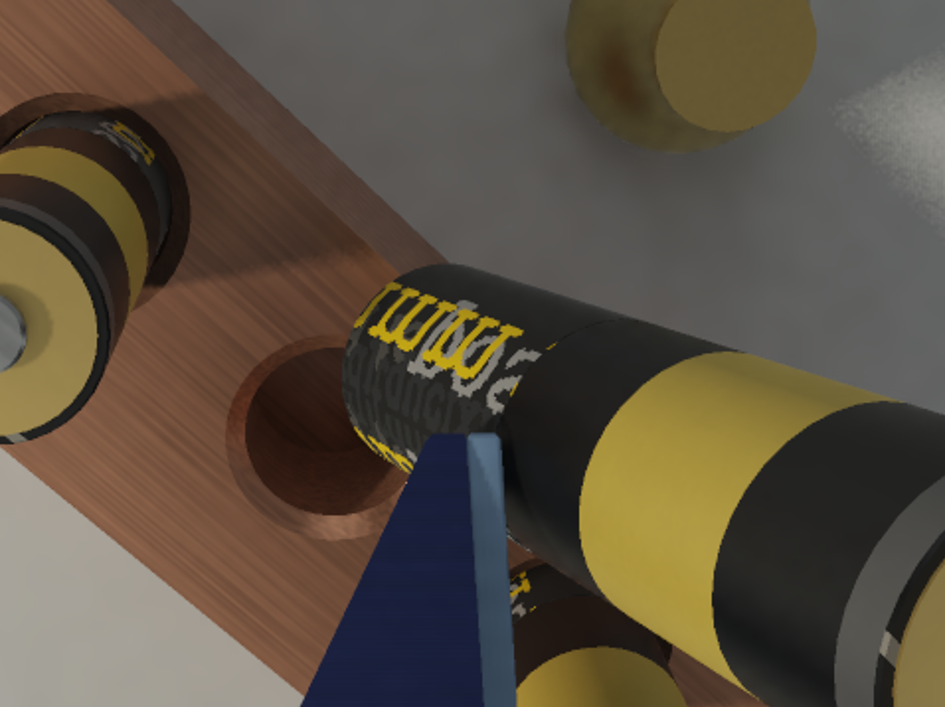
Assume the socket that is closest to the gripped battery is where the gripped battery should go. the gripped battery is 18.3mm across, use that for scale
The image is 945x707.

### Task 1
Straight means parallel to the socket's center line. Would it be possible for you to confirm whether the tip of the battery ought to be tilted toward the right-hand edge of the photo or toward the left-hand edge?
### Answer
It ought to be tilted toward the right-hand edge.

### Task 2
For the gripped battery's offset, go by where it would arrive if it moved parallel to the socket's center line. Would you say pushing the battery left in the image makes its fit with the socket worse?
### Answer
No

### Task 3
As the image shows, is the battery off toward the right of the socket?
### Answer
Yes

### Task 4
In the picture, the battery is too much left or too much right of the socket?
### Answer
Too much right

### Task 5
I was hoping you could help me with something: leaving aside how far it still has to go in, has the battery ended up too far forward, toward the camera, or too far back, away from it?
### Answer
forward
